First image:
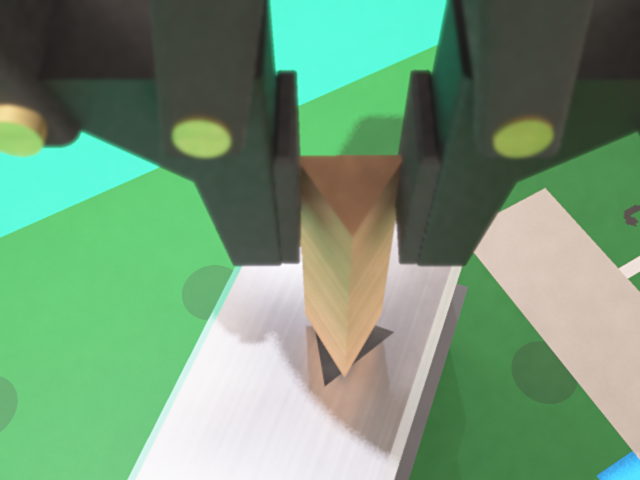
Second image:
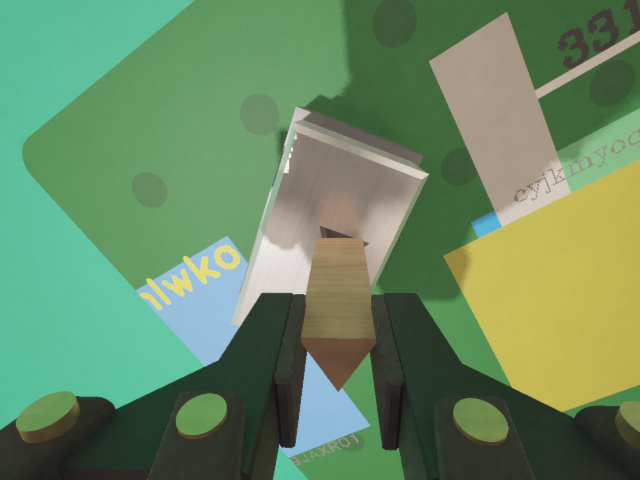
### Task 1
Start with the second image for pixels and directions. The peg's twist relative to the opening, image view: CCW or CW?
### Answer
CCW
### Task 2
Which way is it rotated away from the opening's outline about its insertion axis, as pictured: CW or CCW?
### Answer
CCW
